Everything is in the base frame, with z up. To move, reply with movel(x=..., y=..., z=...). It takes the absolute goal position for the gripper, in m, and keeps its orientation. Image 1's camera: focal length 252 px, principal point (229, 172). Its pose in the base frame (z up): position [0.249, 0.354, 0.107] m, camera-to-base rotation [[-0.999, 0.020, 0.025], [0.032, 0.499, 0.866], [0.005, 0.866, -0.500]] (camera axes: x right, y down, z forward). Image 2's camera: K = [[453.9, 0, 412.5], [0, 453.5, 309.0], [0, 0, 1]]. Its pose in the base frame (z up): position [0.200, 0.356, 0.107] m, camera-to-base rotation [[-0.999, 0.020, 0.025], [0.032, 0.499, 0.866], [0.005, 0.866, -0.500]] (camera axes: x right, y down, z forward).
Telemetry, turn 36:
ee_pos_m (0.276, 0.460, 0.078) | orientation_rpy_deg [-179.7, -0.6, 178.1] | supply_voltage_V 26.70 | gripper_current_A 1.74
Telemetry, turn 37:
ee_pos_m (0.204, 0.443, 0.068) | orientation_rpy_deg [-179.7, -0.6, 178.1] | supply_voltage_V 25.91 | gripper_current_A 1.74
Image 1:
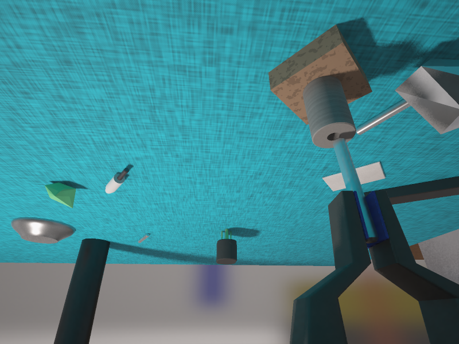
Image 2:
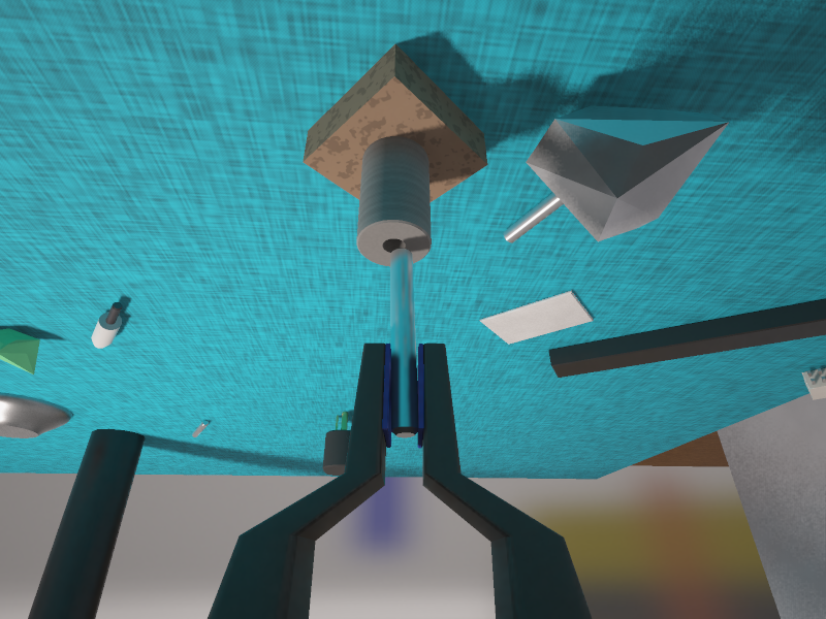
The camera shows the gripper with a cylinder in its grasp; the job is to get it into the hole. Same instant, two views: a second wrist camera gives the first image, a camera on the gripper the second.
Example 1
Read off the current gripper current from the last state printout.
1.74 A

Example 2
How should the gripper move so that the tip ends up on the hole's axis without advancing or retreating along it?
movel(x=0.206, y=0.443, z=0.068)
